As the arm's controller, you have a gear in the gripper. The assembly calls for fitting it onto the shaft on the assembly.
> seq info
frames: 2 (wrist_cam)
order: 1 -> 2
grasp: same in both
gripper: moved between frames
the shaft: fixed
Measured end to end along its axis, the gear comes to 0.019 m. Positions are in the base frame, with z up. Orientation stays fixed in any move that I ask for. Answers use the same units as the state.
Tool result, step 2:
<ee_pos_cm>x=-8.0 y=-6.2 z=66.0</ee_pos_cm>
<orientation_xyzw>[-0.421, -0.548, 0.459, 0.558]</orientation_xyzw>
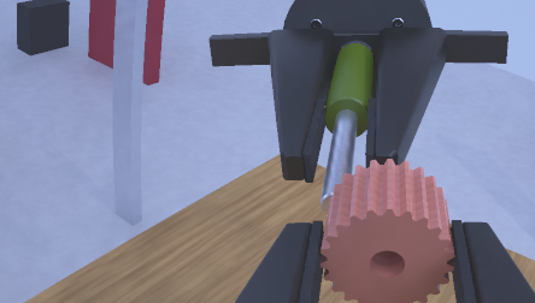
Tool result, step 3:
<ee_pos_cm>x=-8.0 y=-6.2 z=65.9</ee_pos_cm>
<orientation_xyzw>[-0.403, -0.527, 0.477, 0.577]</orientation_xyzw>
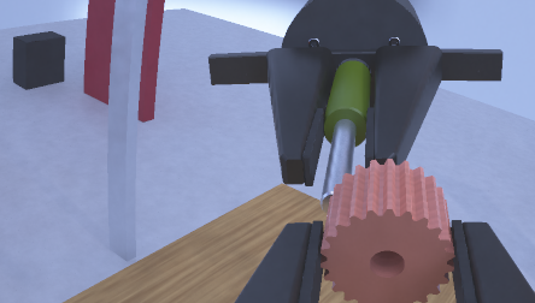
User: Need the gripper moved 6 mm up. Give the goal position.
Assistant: x=-8.0 y=-6.2 z=66.5

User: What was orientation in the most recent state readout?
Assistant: [-0.403, -0.527, 0.477, 0.577]

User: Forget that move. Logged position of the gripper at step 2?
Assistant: x=-8.0 y=-6.2 z=66.0
